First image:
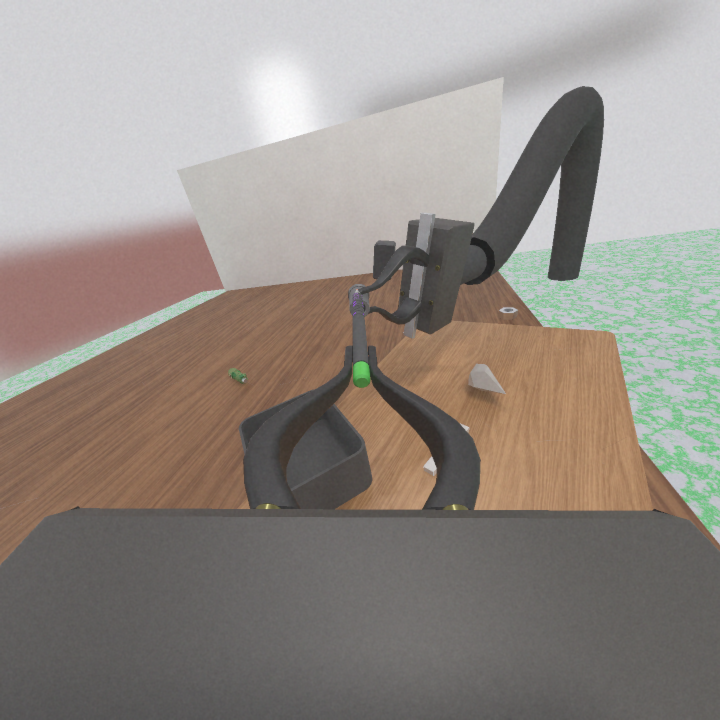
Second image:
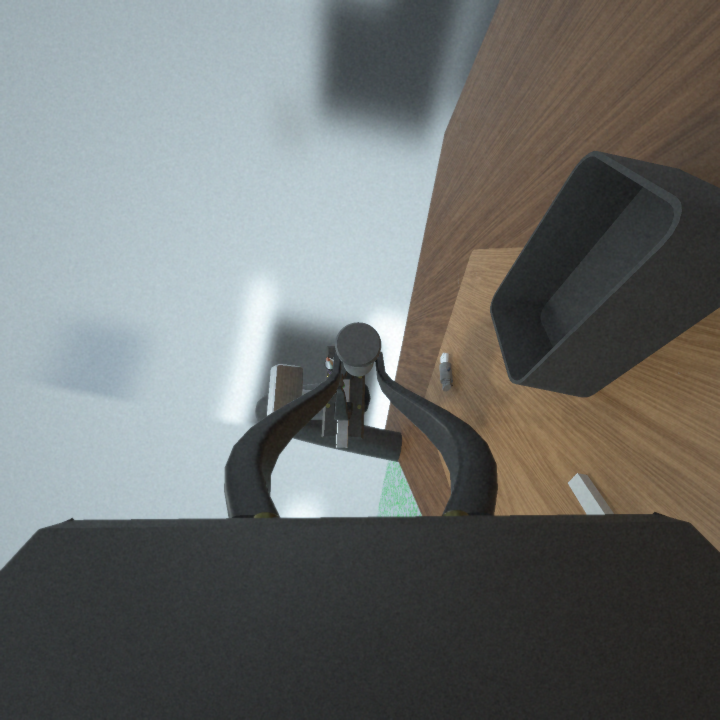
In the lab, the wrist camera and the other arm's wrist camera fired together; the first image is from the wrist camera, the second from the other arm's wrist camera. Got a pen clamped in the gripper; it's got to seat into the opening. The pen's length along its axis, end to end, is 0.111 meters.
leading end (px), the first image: x=357, y=289
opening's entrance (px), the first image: x=359, y=309
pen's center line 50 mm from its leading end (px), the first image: x=358, y=318
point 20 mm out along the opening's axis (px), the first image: x=360, y=320
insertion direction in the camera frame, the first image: [-0.01, -0.55, 0.84]
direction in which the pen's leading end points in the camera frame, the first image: [-0.01, -0.55, 0.84]
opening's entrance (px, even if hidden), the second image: x=358, y=361
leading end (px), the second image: x=327, y=357
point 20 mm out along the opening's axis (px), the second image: x=358, y=368
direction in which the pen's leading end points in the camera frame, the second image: [-0.01, -0.22, -0.97]
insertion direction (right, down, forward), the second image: [-0.01, -0.22, -0.97]
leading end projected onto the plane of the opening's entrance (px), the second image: x=327, y=356
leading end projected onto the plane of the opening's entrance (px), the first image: x=356, y=288
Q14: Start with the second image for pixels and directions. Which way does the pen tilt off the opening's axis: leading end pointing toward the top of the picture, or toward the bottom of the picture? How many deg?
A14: 0 degrees
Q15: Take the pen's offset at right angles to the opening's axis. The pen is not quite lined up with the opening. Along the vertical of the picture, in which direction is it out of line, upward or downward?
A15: Upward
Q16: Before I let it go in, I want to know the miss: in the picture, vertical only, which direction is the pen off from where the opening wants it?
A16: Up
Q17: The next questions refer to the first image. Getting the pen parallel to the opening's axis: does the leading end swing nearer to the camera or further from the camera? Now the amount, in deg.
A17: 0 degrees
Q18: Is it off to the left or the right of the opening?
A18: left
